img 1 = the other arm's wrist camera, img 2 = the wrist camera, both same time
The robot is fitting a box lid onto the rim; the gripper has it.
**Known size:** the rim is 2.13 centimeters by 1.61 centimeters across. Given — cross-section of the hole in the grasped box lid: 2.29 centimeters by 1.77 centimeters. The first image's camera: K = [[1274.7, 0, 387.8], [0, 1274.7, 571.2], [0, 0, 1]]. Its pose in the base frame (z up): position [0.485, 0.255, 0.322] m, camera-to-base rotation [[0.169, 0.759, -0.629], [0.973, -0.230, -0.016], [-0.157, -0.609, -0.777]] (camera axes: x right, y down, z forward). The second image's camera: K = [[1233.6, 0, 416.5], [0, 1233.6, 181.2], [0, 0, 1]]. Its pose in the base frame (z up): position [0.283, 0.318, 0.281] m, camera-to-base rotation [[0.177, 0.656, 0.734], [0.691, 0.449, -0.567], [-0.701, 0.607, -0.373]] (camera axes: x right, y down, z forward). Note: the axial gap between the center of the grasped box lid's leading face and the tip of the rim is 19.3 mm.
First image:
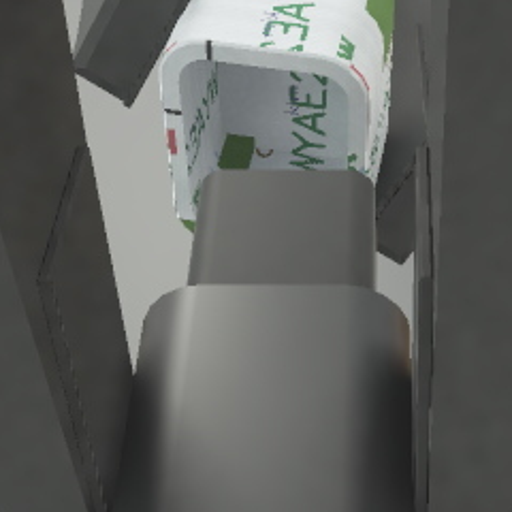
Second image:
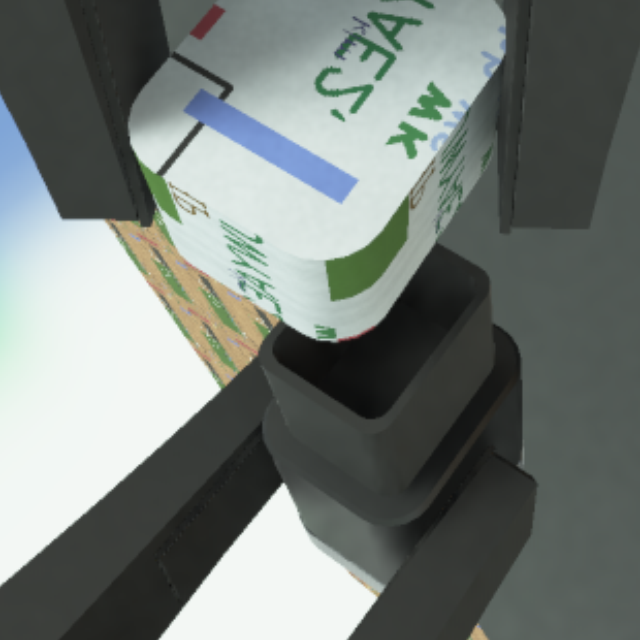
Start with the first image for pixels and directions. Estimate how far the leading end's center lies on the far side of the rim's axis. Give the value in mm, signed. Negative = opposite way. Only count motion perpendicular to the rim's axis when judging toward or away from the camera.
+2.8
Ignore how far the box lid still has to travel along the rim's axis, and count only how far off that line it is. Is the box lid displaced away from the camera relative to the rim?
Yes
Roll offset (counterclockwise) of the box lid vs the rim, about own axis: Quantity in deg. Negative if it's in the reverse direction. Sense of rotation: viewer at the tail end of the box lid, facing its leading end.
+3
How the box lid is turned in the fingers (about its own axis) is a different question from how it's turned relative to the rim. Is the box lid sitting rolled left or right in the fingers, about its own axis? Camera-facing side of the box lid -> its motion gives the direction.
Left
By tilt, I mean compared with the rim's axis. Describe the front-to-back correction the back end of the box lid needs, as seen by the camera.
Leaning away from the camera
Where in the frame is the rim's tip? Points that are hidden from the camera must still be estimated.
(293, 262)
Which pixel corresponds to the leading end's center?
(266, 160)
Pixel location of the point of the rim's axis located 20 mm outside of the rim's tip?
(301, 137)
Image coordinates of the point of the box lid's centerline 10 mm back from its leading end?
(283, 101)
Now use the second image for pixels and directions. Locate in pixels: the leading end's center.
(334, 180)
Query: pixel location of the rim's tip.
(375, 317)
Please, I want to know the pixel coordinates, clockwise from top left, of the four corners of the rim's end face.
(374, 206), (499, 278), (376, 443), (248, 357)
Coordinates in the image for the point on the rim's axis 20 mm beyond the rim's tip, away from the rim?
(352, 214)
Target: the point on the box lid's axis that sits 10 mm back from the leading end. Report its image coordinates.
(328, 127)
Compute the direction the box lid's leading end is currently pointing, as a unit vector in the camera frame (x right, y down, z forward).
[-0.01, 0.44, 0.90]
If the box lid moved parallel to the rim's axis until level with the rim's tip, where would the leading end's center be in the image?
(358, 282)
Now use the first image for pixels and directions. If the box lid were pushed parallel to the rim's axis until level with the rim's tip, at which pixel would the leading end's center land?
(255, 280)
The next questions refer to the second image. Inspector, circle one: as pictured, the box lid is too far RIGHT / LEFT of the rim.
Left
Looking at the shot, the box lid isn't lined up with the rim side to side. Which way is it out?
Left
